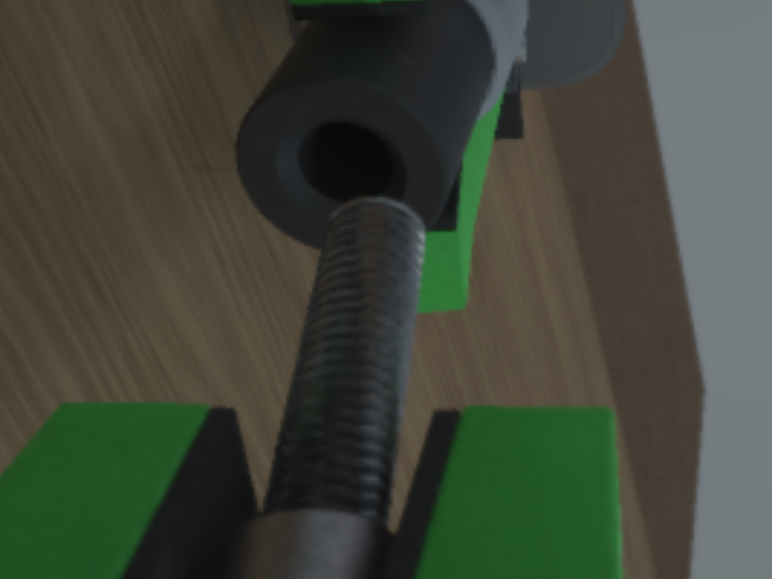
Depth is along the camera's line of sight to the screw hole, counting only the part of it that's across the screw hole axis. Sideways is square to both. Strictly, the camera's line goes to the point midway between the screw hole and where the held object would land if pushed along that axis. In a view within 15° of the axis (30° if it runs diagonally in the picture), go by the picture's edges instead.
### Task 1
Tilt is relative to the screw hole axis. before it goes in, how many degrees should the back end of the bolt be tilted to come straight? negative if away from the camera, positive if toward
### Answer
+3°
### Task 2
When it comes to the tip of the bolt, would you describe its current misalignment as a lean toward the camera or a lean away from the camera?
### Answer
Toward
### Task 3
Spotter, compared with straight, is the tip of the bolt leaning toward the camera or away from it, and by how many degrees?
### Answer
Toward the camera, 3°
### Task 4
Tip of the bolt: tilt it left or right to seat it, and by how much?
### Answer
Right by 9°
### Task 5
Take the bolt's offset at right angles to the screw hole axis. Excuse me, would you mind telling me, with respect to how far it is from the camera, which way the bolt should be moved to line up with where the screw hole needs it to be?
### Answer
Farther from the camera
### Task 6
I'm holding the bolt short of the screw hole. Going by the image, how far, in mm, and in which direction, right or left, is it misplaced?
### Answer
4.7 mm, right
